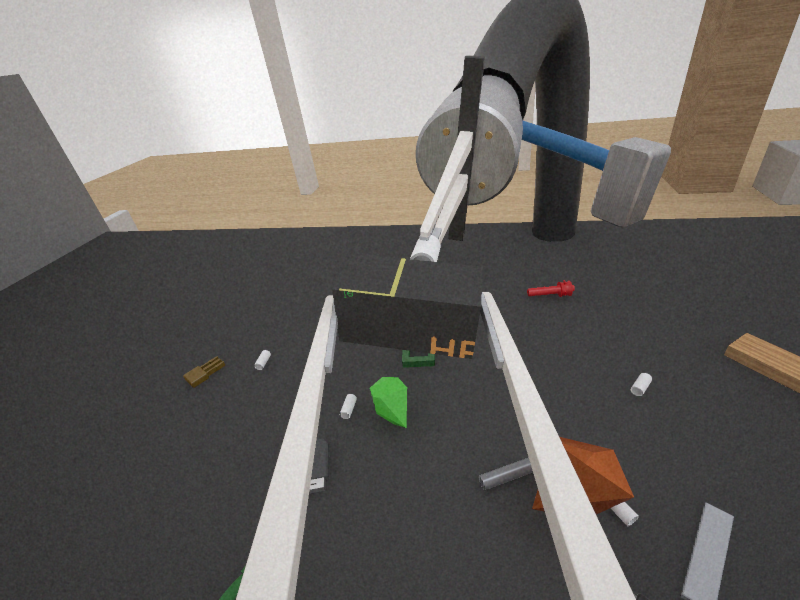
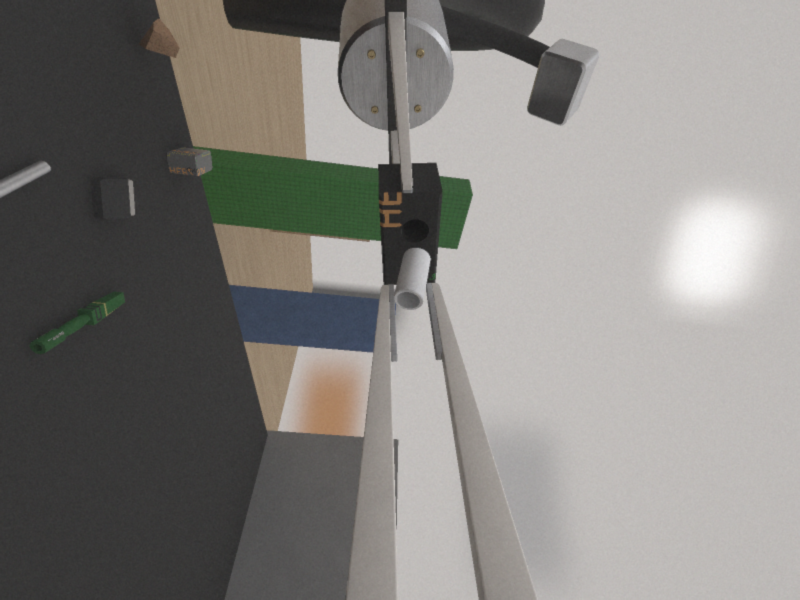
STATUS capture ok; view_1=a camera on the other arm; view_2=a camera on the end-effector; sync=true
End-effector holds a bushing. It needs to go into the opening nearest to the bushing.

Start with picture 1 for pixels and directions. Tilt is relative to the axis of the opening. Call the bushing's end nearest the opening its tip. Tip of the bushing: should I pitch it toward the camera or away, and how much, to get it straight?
Away, 12°
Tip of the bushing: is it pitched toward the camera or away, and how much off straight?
Toward, 12°
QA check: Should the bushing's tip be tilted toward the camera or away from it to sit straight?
The tip should be tilted 12° away from the camera.
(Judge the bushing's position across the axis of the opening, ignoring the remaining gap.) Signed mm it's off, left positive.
6 mm
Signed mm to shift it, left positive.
-6 mm
